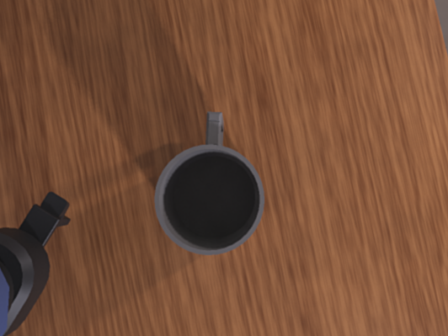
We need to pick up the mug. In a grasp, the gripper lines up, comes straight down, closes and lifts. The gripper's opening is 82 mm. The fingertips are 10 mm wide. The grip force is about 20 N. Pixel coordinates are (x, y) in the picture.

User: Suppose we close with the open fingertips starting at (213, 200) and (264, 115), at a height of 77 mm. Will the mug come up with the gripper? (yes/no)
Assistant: yes
